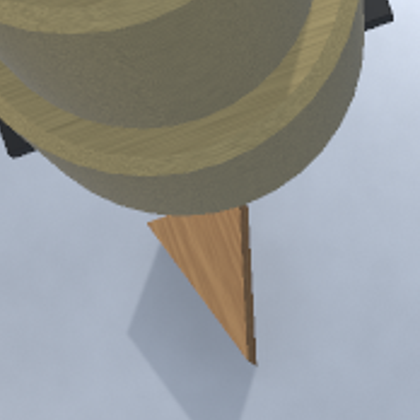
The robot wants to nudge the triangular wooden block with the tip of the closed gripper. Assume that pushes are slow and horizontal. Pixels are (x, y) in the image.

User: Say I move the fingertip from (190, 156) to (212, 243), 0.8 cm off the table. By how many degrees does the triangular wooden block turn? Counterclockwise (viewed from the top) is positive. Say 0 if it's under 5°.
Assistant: 0
